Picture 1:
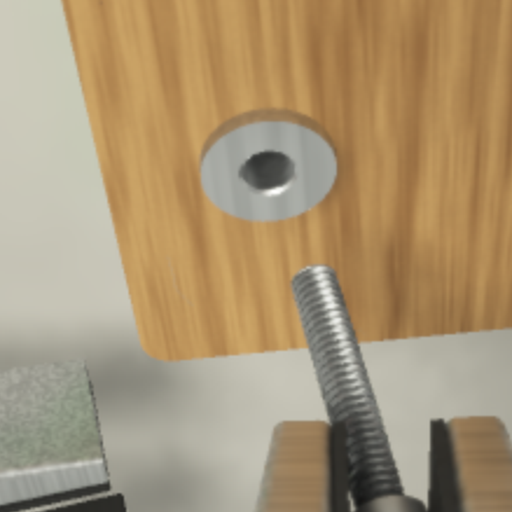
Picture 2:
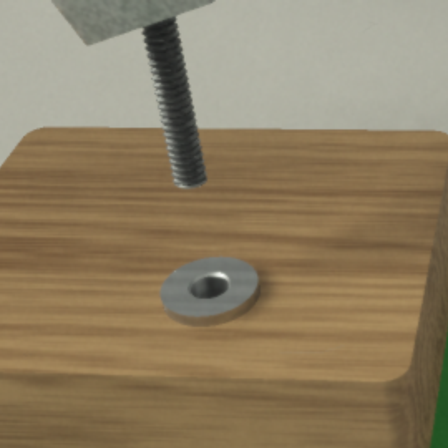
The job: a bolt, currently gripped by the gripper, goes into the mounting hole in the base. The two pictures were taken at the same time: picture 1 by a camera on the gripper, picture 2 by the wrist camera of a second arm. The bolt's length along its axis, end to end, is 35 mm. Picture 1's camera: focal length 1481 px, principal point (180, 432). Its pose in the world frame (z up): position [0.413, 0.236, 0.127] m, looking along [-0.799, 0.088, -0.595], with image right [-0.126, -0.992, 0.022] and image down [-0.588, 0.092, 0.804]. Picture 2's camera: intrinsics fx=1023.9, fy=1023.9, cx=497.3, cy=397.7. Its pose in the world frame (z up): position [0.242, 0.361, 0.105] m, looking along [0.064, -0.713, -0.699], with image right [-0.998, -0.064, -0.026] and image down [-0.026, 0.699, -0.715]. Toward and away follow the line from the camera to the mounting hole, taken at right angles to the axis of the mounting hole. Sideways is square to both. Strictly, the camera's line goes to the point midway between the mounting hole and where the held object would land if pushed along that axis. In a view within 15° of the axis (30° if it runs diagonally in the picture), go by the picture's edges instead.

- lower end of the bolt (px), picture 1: (313, 279)
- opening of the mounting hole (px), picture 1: (268, 173)
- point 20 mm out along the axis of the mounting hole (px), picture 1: (279, 309)
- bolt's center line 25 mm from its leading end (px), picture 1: (371, 472)
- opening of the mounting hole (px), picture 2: (209, 285)
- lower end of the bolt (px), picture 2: (191, 182)
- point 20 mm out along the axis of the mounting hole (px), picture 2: (178, 174)
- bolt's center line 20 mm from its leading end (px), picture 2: (163, 45)
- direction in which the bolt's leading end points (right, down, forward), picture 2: [0.01, 0.81, 0.59]
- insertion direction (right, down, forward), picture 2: [0.03, 0.72, 0.70]
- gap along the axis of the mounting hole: 16.3 mm
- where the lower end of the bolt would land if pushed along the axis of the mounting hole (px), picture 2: (215, 271)
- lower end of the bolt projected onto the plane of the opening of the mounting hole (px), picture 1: (302, 169)
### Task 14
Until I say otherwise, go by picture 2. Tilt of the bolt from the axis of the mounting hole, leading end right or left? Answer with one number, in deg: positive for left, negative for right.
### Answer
+4
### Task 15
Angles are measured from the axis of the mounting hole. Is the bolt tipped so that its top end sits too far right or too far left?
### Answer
right
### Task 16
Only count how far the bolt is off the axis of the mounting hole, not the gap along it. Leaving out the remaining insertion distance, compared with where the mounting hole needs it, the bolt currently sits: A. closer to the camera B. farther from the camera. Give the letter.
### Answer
B
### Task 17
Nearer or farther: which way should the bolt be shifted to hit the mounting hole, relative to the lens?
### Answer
Nearer
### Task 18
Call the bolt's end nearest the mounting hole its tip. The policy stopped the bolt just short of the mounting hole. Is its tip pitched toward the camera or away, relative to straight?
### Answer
Its tip is pitched toward the camera.
